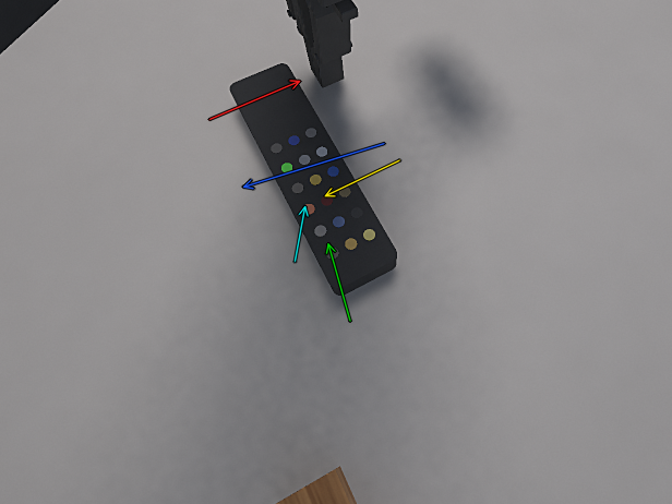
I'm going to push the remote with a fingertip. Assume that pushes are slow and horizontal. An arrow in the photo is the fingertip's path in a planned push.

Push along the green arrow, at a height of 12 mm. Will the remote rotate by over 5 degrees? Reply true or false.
false

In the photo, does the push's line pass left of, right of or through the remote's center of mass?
Through it

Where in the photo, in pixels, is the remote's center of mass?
(309, 171)

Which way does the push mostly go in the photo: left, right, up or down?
up

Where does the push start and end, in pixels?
From (350, 321) to (328, 244)
